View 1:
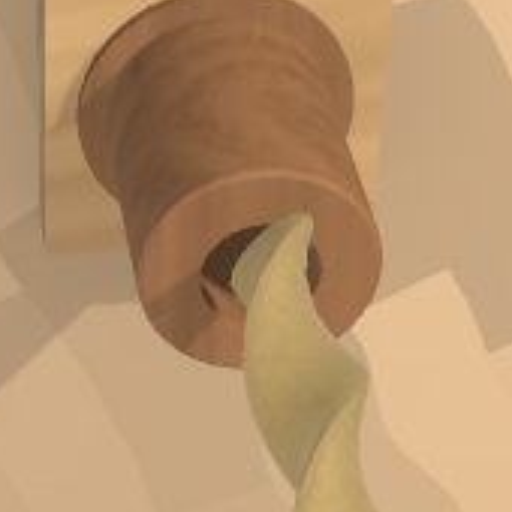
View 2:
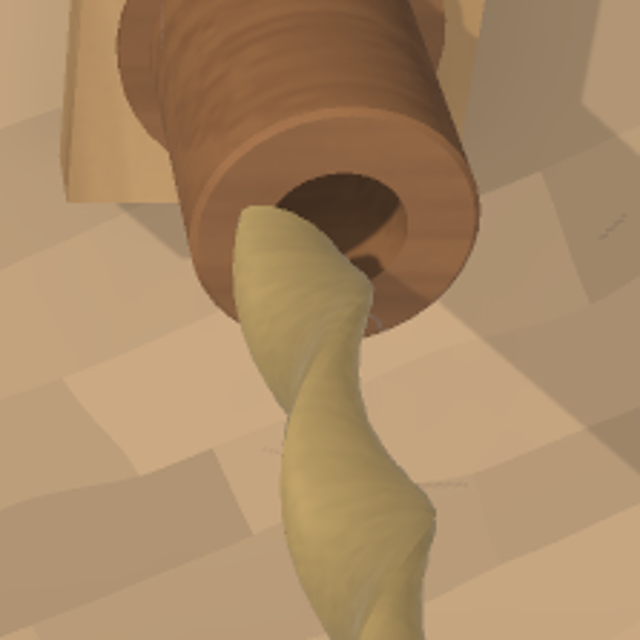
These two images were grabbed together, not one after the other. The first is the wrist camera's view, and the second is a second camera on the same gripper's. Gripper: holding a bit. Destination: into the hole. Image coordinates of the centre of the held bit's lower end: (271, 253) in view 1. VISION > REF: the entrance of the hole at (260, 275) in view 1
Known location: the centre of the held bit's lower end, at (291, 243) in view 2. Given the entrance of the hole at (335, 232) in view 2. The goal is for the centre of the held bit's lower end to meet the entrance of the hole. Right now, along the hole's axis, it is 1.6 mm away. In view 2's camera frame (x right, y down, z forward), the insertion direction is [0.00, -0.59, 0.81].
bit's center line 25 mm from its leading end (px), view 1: (335, 485)
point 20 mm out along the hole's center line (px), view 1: (310, 456)
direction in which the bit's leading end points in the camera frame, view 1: [0.01, -0.58, 0.81]
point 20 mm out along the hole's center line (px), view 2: (396, 444)
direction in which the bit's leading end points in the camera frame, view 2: [0.01, -0.60, 0.80]
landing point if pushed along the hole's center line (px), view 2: (287, 227)
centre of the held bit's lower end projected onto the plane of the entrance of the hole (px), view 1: (268, 240)
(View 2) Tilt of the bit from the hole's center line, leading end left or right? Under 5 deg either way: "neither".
neither
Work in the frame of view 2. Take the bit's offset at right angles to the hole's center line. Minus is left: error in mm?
-2.6 mm
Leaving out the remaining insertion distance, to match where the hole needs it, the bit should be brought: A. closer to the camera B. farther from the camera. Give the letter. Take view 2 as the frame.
B
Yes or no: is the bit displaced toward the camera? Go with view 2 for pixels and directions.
Yes
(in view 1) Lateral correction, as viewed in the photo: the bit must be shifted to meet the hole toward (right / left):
Left
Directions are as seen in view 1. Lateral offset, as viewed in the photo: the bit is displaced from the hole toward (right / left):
Right
